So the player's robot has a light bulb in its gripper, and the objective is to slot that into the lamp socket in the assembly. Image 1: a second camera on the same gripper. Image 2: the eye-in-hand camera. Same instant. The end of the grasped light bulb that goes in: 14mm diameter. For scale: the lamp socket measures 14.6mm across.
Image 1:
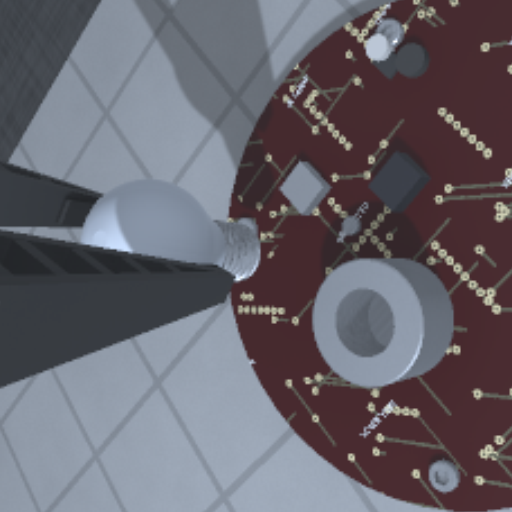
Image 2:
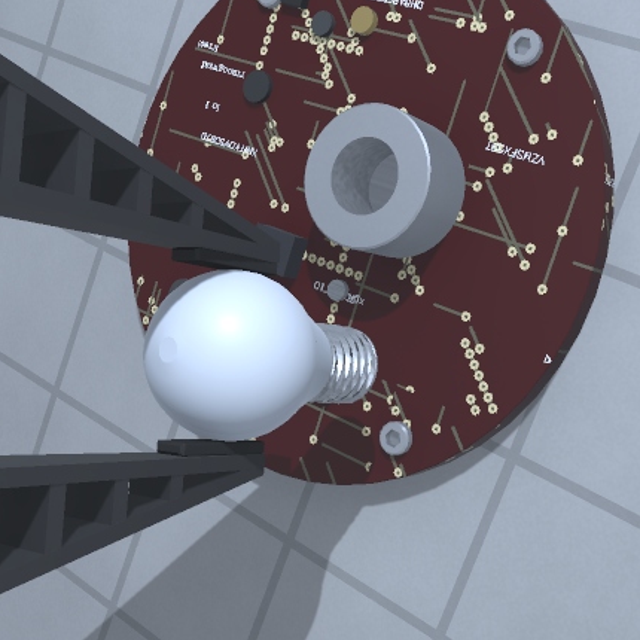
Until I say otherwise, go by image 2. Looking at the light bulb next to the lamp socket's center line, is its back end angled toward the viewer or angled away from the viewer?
Away

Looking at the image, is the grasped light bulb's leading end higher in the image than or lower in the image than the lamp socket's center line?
Lower

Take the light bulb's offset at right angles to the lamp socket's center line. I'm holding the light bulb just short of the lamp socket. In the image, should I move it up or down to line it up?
up

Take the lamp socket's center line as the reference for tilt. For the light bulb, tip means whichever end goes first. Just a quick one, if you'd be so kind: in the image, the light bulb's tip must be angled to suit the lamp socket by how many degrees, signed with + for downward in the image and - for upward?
-2°

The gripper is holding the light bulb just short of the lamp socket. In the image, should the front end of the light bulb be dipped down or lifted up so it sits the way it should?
up
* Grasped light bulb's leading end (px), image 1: (238, 252)
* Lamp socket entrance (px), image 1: (364, 322)
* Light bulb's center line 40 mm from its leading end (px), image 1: (113, 241)
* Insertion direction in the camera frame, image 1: [0.61, 0.02, 0.79]
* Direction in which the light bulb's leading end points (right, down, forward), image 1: [0.55, 0.07, 0.83]
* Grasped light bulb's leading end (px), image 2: (348, 365)
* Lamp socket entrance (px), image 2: (363, 176)
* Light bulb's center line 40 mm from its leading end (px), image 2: (185, 351)
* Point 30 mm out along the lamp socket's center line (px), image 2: (265, 141)
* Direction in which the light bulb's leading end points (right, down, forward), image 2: [0.55, 0.07, 0.83]
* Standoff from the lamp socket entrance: 4 mm
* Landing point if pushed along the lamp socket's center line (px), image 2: (359, 365)
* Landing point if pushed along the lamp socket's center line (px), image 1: (249, 252)
